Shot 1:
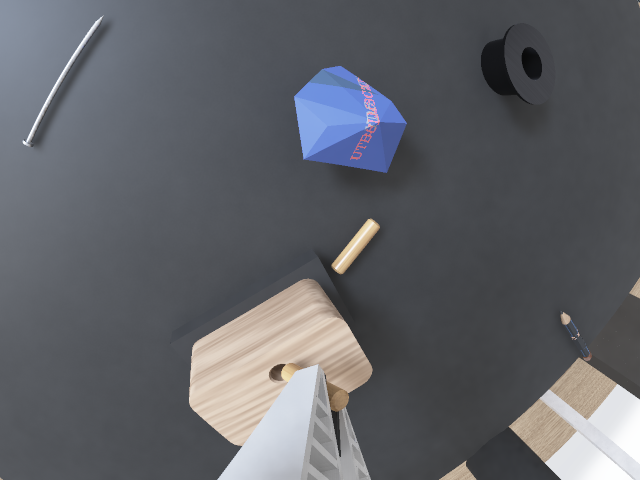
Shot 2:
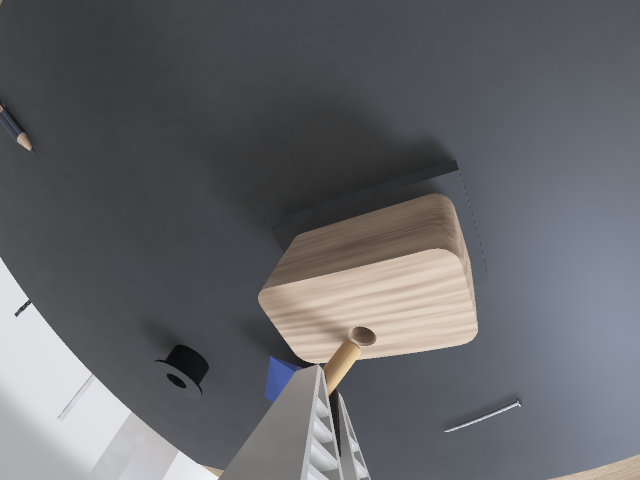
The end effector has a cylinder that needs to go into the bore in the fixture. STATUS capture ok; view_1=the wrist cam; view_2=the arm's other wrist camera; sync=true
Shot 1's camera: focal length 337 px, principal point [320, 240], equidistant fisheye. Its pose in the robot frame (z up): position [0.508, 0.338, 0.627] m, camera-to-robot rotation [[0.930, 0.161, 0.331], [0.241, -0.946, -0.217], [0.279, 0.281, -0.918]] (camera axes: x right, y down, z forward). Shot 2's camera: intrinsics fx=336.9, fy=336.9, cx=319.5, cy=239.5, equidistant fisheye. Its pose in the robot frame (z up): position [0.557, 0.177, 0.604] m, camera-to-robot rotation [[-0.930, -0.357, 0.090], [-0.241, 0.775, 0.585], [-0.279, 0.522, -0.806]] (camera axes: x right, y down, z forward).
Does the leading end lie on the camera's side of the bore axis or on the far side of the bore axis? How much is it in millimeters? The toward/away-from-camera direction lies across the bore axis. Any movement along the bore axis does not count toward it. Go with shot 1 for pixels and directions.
2.3 mm to the camera's side
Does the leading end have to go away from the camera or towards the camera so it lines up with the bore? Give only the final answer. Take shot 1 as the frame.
away
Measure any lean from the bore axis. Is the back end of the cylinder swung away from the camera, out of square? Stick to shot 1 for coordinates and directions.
No
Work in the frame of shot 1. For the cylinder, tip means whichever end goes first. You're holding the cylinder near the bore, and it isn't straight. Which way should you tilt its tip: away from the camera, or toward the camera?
toward
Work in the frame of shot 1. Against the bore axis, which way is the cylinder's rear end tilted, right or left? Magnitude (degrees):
23° right
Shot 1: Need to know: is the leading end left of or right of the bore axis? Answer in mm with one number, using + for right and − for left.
2.7
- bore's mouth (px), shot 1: [281, 373]
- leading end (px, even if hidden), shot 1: [288, 371]
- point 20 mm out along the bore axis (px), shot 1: [293, 410]
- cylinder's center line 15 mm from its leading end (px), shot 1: [312, 385]
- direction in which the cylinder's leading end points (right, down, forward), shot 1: [-0.59, 0.00, 0.80]
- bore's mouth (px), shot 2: [362, 336]
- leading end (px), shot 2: [353, 345]
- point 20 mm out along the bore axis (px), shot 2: [348, 384]
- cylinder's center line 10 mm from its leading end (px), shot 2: [336, 368]
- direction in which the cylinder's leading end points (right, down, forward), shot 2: [0.59, -0.61, 0.52]
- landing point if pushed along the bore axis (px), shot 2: [355, 340]
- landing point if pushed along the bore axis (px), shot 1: [287, 367]
